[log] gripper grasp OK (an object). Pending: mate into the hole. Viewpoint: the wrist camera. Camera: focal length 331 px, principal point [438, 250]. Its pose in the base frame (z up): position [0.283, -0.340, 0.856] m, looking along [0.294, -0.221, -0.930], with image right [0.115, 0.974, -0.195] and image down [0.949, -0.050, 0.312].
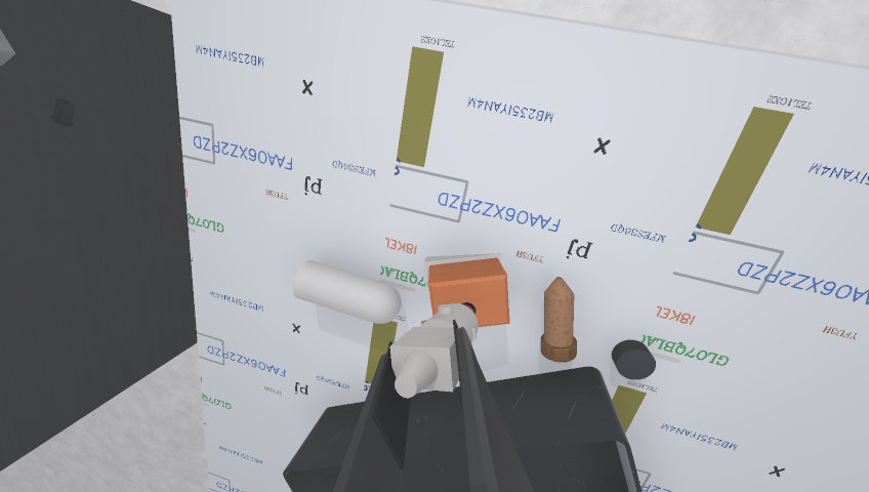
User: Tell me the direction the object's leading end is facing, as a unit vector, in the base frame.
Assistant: [0.22, 0.10, -0.97]

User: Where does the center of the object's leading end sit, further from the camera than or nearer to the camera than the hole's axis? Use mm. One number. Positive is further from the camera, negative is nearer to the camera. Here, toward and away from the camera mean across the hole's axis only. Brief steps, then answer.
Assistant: Leading end at [466, 313], hole at [466, 311]
Gap along the axis ≈ 10.2 mm
Pushed straight in, it lands at [464, 305]
Its miss has a component of 6.2 px nearer to the camera
Scale that way ≈ 1.55 px/mm
Offset = 6.2 / 1.55 = 4.0 mm
=> -4.0

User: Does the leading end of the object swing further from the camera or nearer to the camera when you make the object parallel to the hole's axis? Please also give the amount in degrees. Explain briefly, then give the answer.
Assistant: Leading end at [466, 313]
50 mm back along its center line: [437, 348]
If it were straight, that would be at [477, 372]
The difference has a component of 25.6 px nearer to the camera
At about 2.11 px/mm, that's 25.6 / 2.11 = 12.1 mm
Its tail end leans asin(12.1 / 50) = 14° that way, so its leading end points further from the camera
=> nearer, 14°

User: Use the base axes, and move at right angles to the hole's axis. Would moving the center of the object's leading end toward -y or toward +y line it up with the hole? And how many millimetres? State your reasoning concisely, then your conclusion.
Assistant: Move to the right ≈ 0.6 mm, along [-0.08, 0.97, -0.21]
Move further from the camera ≈ 4.0 mm, along [1.00, 0.08, -0.02]
y: 0.6 × 0.97 + 4.0 × 0.08 = 0.9 mm
=> +y, 0.9 mm

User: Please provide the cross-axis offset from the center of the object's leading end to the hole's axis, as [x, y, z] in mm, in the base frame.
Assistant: [4.0, 0.9, -0.2]

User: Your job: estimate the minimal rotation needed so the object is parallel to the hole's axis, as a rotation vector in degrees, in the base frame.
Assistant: [-18, 12, -3]

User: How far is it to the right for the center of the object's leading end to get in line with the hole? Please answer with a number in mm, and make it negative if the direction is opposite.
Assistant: 0.6
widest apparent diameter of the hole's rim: 19 px
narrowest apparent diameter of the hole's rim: 17 px
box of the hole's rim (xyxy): [457, 302, 475, 319]
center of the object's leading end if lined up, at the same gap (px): [468, 319]
